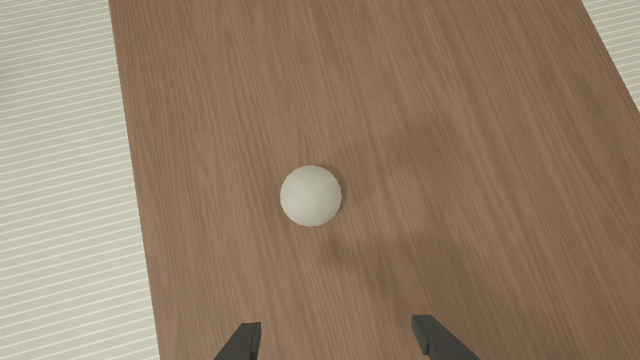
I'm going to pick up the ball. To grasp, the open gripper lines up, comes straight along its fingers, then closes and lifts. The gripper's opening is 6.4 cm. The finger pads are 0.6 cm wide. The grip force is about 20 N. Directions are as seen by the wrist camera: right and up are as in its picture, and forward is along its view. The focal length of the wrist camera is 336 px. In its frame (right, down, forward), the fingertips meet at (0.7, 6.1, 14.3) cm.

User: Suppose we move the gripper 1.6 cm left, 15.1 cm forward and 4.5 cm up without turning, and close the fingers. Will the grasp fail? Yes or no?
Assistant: No

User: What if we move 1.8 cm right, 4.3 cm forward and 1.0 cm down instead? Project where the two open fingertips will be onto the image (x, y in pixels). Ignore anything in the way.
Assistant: (306, 310) and (421, 305)

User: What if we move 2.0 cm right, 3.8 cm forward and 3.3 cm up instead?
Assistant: (310, 235) and (429, 230)

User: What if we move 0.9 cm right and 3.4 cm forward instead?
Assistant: (289, 299) and (411, 293)

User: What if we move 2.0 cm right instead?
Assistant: (307, 327) and (457, 320)
